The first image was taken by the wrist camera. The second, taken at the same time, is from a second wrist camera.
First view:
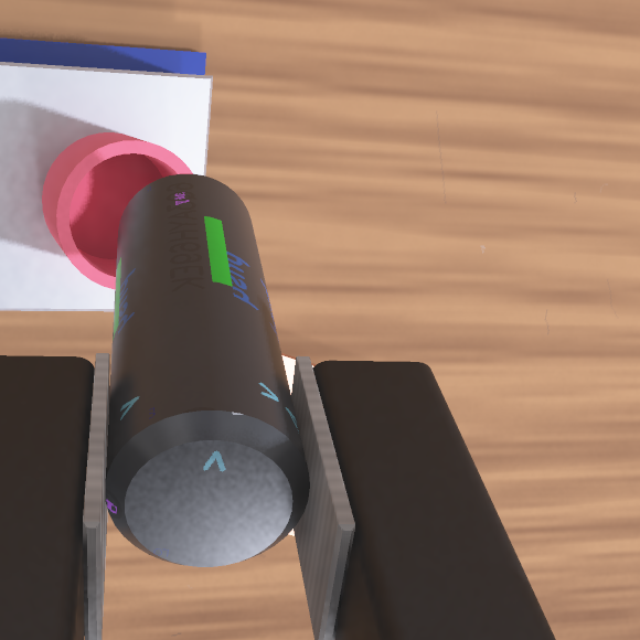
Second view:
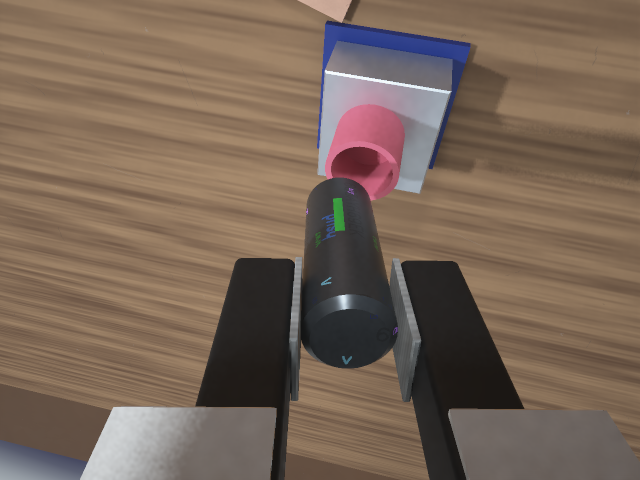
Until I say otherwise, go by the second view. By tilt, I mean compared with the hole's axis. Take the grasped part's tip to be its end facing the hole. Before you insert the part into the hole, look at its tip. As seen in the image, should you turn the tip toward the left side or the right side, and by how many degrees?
The right side, 9.2 degrees

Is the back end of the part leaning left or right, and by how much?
Right, 9.2°

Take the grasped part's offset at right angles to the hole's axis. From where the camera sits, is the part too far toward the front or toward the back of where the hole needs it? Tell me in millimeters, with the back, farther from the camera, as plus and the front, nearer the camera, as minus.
+0.9 mm

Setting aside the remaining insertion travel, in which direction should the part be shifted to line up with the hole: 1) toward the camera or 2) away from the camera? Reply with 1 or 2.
1

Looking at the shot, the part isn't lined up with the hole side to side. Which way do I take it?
Right

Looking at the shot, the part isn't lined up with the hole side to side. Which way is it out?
Left

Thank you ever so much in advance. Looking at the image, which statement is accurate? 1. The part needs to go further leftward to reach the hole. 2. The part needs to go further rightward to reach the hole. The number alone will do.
2

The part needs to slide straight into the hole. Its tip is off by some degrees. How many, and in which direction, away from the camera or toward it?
18.3 degrees, away from the camera.
